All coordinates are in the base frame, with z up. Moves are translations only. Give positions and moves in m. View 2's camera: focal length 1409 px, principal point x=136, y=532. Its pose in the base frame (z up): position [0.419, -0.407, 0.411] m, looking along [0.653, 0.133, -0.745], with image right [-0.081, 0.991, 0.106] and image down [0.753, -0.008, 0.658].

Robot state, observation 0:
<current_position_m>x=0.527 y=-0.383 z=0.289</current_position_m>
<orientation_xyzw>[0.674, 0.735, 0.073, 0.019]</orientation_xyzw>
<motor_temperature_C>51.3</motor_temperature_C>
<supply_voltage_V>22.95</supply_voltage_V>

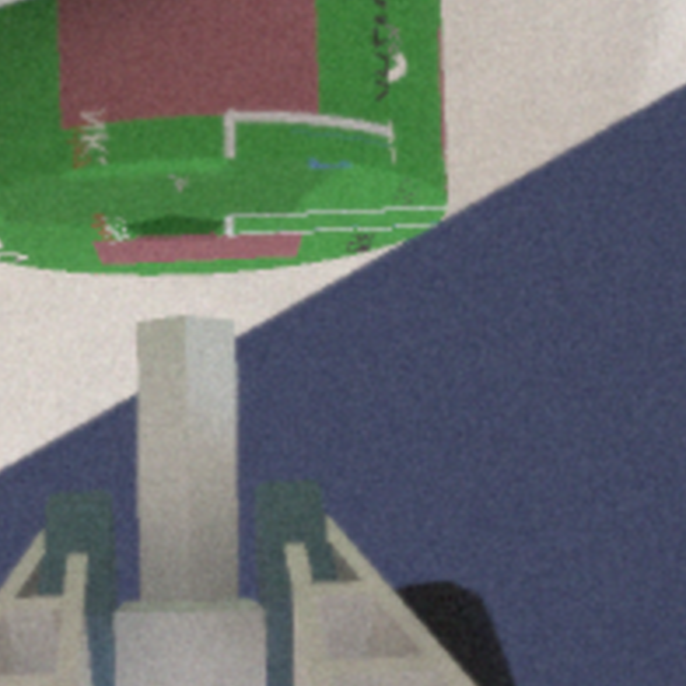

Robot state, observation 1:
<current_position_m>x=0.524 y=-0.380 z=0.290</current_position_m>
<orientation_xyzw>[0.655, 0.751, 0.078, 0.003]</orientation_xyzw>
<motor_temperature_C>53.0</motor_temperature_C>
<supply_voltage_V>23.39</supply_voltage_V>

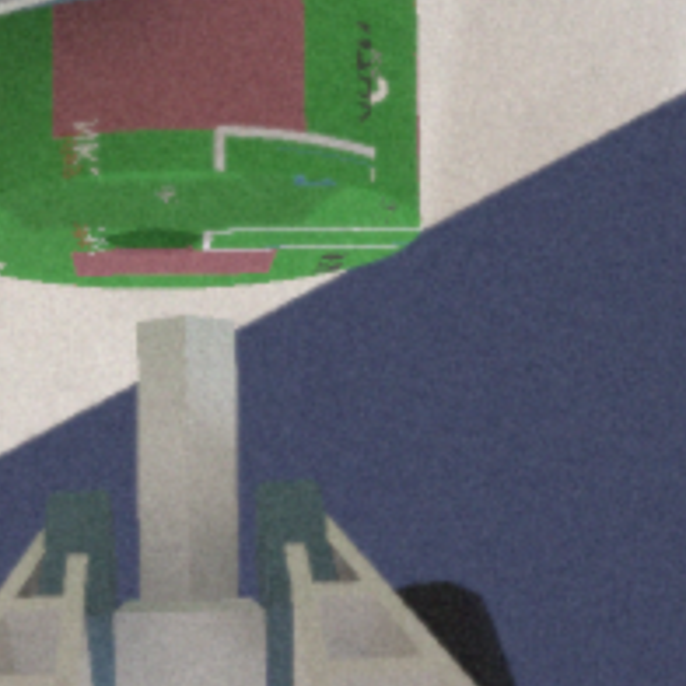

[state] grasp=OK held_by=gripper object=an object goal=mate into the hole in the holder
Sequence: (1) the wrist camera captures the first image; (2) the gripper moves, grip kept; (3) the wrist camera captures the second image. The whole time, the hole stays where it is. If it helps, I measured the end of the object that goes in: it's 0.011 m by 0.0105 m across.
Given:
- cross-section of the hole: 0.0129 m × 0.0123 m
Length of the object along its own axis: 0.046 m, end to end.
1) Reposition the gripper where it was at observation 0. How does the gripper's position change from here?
x=0.003 y=-0.003 z=-0.001
